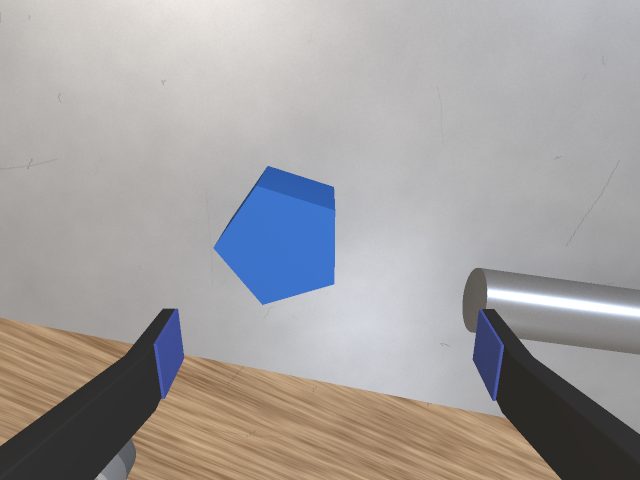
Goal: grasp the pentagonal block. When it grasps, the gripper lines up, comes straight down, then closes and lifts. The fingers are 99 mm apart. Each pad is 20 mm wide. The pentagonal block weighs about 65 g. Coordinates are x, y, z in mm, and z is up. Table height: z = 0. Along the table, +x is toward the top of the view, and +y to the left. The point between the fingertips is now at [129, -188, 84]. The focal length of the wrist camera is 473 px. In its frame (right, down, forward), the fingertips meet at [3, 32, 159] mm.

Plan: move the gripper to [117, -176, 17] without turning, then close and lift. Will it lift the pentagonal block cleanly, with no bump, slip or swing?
No
